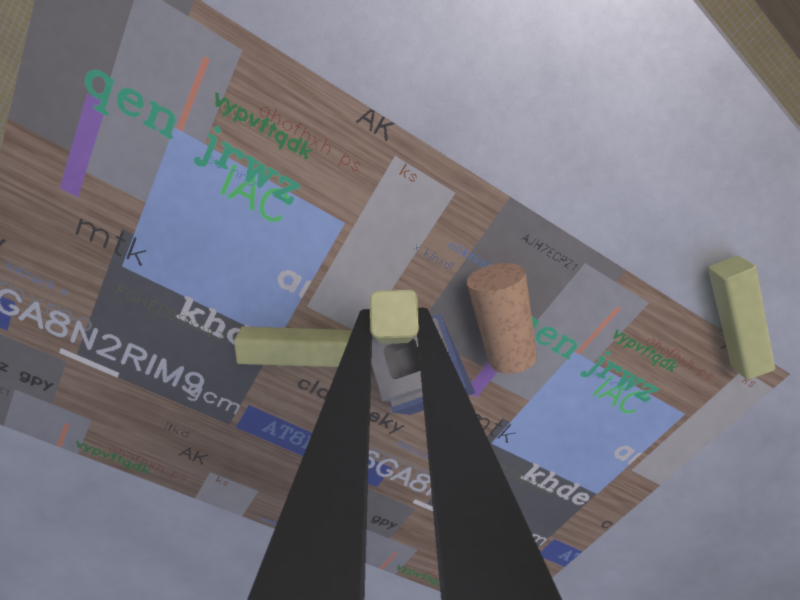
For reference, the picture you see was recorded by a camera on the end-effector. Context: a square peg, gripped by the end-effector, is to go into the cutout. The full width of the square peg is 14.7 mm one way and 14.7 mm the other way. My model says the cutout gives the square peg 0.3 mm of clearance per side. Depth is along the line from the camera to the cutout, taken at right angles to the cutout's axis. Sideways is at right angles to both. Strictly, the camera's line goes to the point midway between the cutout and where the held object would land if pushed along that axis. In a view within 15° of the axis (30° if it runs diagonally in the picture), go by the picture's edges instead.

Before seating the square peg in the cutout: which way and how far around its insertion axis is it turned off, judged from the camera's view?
clockwise 16.6°
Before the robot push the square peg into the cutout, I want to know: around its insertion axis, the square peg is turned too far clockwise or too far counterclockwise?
Too far clockwise
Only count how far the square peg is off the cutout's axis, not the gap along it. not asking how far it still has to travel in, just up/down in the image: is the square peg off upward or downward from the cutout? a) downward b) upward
b
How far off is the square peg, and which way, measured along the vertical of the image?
11.0 mm toward the top
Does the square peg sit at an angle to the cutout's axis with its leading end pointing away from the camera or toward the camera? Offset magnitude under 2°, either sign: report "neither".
Away
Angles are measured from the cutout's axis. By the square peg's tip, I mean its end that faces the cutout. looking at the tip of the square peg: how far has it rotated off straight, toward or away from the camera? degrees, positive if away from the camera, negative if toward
+15.8°
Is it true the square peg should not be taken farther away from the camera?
Yes
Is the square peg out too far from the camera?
Yes
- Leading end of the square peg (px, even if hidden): x=394, y=326
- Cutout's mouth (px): x=403, y=358
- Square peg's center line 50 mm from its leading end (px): x=394, y=316
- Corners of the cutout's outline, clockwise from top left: x=381, y=347, x=414, y=335, x=425, y=369, x=391, y=380
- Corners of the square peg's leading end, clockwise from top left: x=378, y=311, x=409, y=310, x=410, y=341, x=379, y=342
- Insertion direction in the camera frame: [0.25, 0.19, 0.95]
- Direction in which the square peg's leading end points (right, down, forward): [-0.01, 0.11, 0.99]
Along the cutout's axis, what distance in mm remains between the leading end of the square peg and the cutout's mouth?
Hard to tell from nearly end-on: roughly 0 to 8 mm. A side view would settle it.
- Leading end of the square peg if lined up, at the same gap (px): x=400, y=357
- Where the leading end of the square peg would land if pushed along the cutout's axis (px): x=397, y=327
